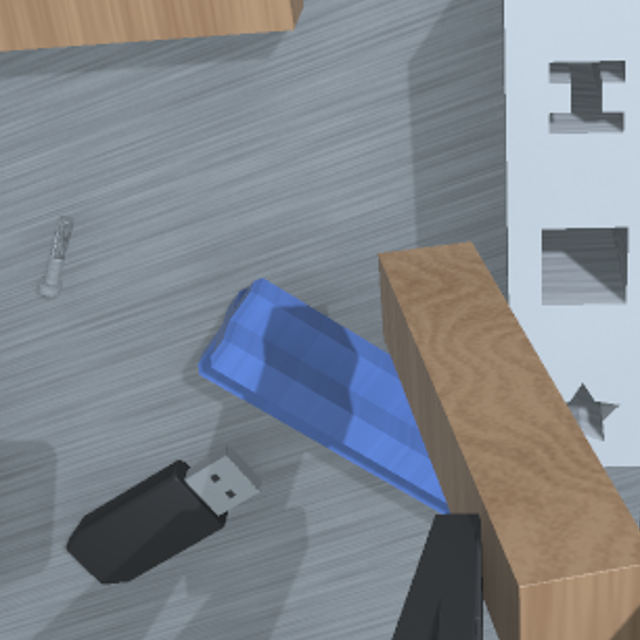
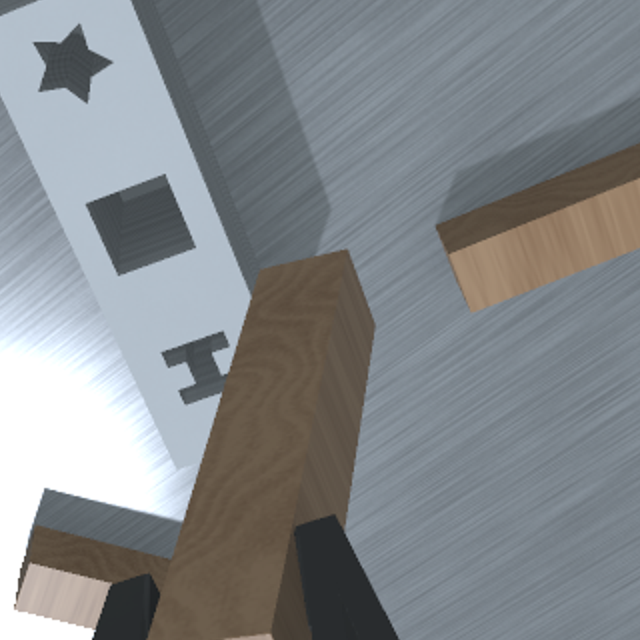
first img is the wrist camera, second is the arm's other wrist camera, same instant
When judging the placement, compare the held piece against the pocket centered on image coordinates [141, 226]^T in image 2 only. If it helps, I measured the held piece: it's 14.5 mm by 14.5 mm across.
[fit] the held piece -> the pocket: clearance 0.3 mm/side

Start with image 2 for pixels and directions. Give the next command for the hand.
Swing the held piece's rear end 13 degrees right and 5 degrees to the near side, pivoting on its tip. Shift the held piece 28.2 mm left and 3.7 mm to the near side. Then guide it straight in.
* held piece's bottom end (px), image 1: [427, 289]
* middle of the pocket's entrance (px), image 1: [584, 267]
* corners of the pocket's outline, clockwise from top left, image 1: [541, 229], [628, 227], [626, 303], [541, 305]
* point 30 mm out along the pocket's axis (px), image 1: [597, 354]
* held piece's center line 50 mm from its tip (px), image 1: [511, 468]
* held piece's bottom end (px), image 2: [317, 297]
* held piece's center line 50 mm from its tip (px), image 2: [271, 504]
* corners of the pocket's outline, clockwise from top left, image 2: [85, 203], [165, 173], [196, 247], [118, 276]
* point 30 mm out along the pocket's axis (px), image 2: [138, 301]
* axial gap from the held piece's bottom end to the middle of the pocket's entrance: 27.7 mm
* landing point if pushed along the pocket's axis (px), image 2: [301, 227]
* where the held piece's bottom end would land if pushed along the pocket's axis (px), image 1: [432, 214]
